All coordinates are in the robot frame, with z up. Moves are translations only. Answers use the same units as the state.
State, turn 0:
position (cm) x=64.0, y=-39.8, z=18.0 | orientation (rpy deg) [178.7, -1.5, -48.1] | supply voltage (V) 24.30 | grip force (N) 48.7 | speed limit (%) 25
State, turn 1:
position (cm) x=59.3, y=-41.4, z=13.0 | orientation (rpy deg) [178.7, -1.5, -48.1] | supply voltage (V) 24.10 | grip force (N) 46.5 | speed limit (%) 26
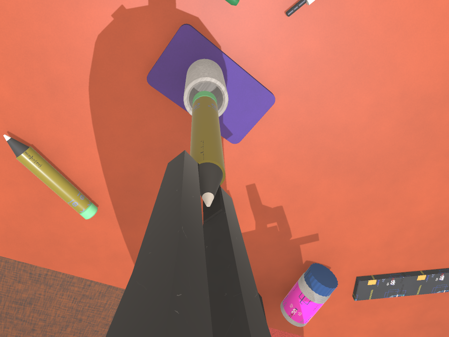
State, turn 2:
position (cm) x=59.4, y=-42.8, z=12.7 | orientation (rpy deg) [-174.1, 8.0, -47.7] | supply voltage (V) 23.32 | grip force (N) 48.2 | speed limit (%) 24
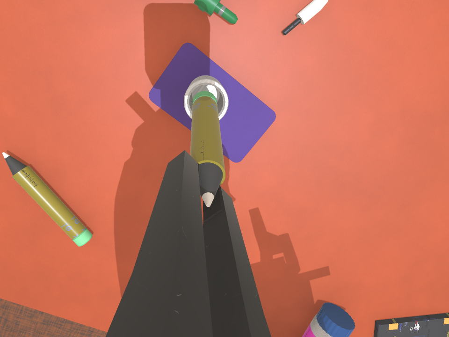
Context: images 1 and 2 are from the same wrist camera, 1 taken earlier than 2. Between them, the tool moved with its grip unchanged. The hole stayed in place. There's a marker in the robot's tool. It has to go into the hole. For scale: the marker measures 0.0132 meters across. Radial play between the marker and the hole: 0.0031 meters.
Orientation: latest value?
[-174.1, 8.0, -47.7]
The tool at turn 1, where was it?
x=59.3, y=-41.4, z=13.0
